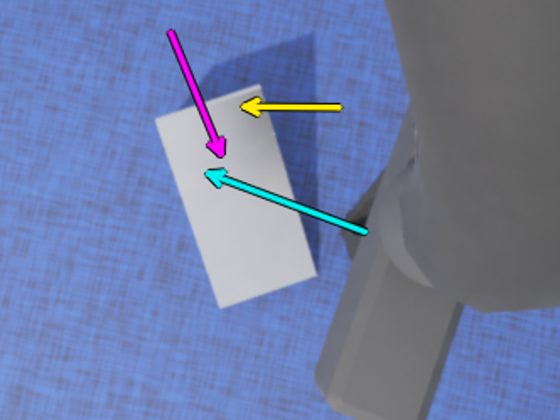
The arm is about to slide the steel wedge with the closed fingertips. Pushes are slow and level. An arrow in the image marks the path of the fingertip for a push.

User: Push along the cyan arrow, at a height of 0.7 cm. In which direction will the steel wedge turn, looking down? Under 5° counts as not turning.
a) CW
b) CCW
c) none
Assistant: a
